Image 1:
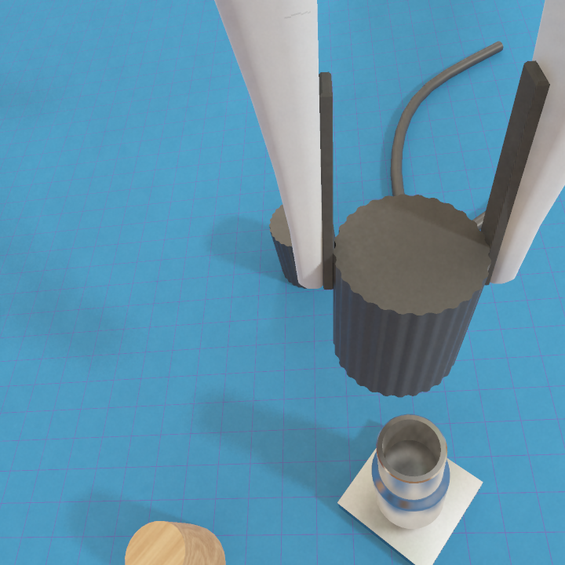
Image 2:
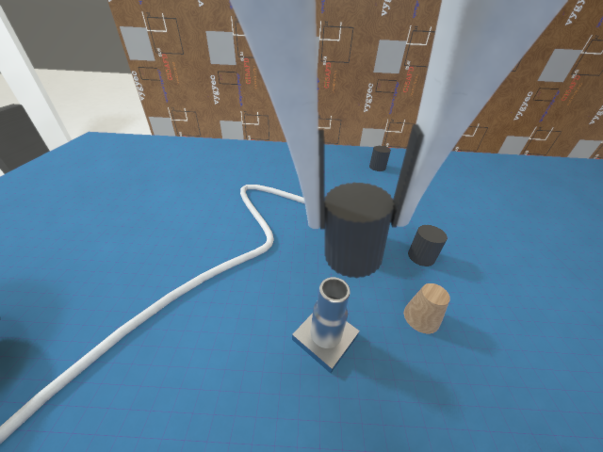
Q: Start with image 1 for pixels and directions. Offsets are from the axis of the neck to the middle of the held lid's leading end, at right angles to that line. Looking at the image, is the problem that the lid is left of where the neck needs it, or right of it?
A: It's left of it.

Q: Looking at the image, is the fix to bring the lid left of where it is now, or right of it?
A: The fix is to bring it right.

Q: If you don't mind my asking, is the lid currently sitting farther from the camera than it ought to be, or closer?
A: farther

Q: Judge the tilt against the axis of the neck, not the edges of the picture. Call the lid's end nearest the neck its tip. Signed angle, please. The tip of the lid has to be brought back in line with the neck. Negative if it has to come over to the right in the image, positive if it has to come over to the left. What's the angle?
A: -6°

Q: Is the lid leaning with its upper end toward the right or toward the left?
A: Its upper end is leaning toward the right.

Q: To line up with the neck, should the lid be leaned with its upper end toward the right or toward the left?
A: Its upper end should be leaned toward the left.

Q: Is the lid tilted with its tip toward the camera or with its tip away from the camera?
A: It's tilted 3° with its tip toward the camera.

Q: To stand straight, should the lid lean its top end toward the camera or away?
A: toward

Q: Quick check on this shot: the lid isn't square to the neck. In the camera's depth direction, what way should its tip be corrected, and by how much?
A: Away from the camera, 3°
